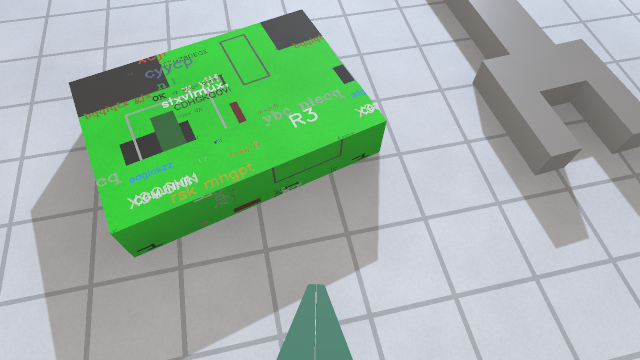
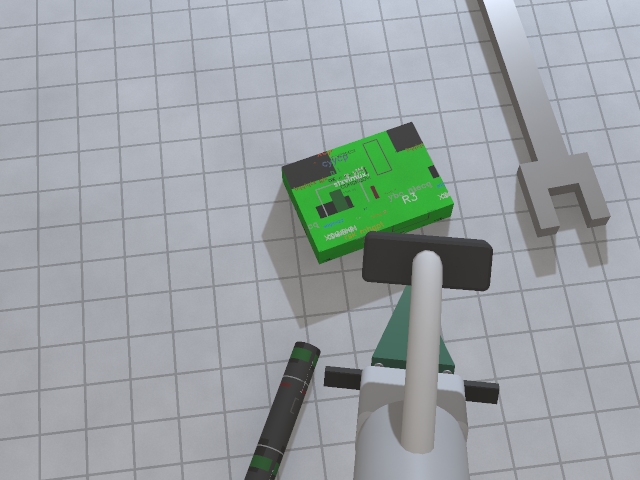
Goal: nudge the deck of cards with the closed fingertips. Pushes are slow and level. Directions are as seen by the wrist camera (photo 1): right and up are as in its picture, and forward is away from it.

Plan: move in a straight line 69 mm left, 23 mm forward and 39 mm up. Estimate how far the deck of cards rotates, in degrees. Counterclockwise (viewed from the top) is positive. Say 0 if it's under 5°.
-34

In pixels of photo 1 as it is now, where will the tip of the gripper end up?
(114, 158)

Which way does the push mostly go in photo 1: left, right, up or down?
left

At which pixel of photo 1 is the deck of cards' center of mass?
(228, 118)
